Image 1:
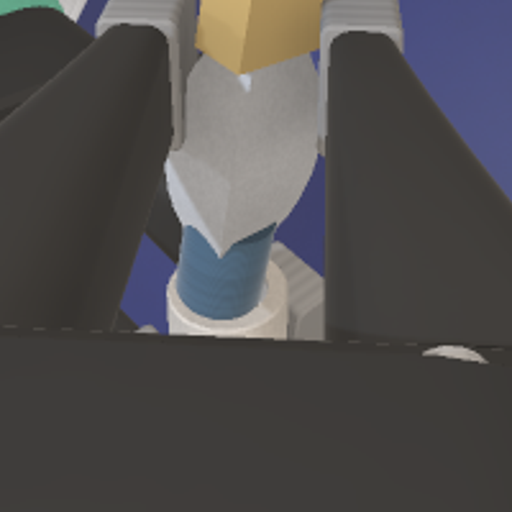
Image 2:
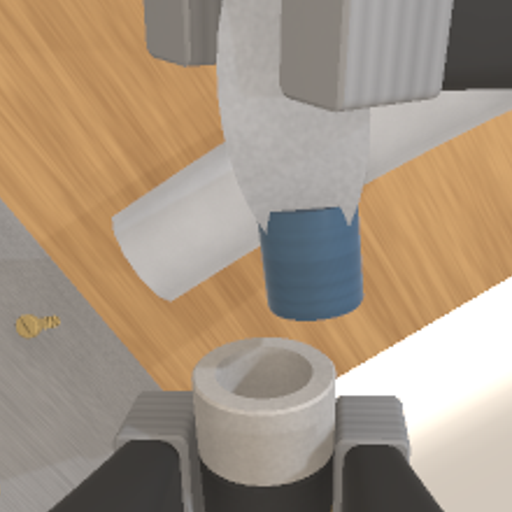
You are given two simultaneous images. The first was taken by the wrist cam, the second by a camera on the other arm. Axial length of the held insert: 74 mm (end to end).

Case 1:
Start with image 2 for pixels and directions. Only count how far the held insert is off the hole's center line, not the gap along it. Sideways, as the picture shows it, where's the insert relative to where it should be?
Too far right
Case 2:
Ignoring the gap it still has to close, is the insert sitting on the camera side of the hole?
No
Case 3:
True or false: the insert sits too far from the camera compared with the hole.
True
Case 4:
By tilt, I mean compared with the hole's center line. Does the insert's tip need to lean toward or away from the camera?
It needs to lean away from the camera.
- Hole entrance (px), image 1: [227, 286]
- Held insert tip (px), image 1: [218, 289]
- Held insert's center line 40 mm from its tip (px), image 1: [260, 52]
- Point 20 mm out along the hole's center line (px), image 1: [225, 182]
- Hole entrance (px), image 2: [264, 371]
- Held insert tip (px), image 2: [316, 303]
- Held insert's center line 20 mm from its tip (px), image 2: [301, 150]
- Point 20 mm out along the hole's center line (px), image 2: [259, 230]
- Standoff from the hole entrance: 7 mm
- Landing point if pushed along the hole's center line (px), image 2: [315, 350]
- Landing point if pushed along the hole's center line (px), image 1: [219, 327]
